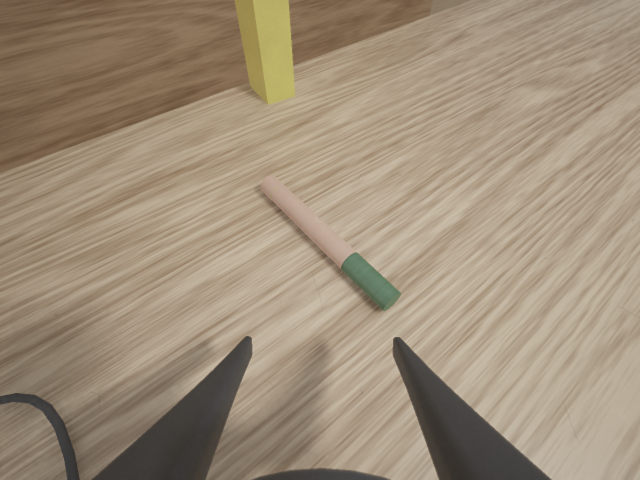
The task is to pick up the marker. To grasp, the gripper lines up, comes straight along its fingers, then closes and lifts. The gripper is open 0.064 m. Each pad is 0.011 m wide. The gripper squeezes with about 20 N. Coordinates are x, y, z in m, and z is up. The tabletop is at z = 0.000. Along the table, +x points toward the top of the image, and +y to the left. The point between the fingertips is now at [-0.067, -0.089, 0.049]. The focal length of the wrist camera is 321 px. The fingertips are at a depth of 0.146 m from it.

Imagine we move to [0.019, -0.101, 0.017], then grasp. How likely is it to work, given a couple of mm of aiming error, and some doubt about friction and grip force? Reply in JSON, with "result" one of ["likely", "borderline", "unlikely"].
{"result": "unlikely"}

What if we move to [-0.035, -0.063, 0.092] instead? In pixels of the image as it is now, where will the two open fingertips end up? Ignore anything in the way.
[179, 232] and [336, 232]

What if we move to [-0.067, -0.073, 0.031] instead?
[225, 357] and [353, 357]

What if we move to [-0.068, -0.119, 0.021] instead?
[318, 363] and [440, 364]

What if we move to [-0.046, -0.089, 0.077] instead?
[247, 273] and [397, 273]
